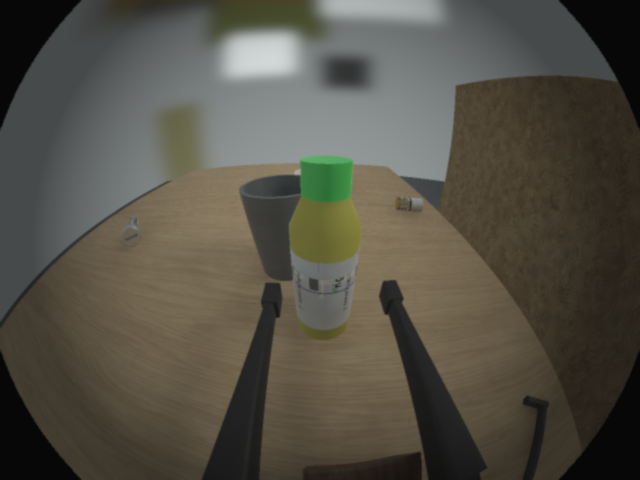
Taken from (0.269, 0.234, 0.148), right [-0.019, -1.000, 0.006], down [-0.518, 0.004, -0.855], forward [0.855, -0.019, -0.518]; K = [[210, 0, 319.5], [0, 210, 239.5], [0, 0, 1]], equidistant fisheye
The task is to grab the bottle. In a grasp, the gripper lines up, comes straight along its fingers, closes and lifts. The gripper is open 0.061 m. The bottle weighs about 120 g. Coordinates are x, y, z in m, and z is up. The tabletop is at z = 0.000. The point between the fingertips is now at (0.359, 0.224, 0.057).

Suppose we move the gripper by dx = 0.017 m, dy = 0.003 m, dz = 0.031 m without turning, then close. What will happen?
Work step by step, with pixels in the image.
Open fingertips: (275, 232) and (377, 232)
Their height above the table: 0.088 m
Way in: clear.
The fingers overlap it by 0.017 m from their tips.
Width at the pads: 0.041 m
Once gripped, the pads press on it about 15° from head-on.
Weight: about 120 g
Center of mass: (324, 268)
The pads can hold that.
Answer: It's held firmly, and lifts cleanly.

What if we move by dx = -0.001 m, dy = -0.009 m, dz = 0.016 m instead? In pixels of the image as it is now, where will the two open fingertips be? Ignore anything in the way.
(294, 271) and (400, 269)

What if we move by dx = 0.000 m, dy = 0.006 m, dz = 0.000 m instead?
(271, 290) and (370, 289)

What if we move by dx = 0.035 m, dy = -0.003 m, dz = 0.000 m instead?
(291, 257) and (373, 256)

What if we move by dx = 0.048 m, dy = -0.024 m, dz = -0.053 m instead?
(319, 295) and (382, 292)
